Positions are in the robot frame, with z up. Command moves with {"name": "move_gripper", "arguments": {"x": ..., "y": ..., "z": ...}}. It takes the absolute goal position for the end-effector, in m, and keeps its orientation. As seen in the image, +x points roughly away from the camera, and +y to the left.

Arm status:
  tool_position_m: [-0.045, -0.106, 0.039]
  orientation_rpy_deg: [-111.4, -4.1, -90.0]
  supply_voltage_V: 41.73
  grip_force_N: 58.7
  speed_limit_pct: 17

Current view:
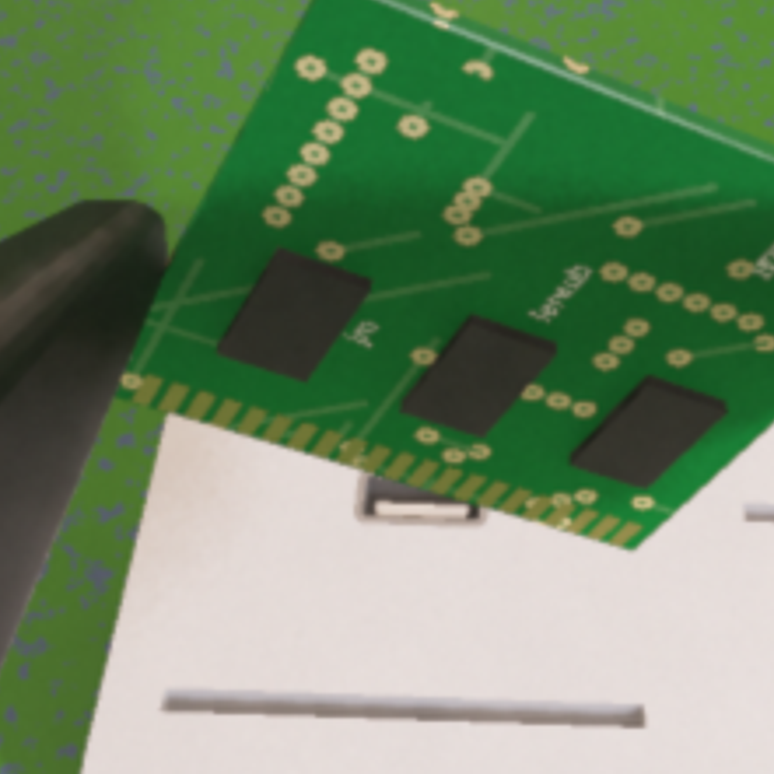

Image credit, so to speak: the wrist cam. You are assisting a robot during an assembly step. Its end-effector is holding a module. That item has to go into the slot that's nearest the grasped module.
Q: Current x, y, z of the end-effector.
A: [-0.045, -0.106, 0.039]
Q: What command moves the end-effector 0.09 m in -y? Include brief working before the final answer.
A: Now at [-0.045, -0.106, 0.039]
Move by [0.000, -0.090, 0.000]
x: -0.045 + 0.000 = -0.045
y: -0.106 - 0.090 = -0.196
z: 0.039 + 0.000 = 0.039
Answer: {"name": "move_gripper", "arguments": {"x": -0.045, "y": -0.196, "z": 0.039}}
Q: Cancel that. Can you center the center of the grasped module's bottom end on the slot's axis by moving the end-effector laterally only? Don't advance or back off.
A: {"name": "move_gripper", "arguments": {"x": -0.045, "y": -0.108, "z": 0.039}}
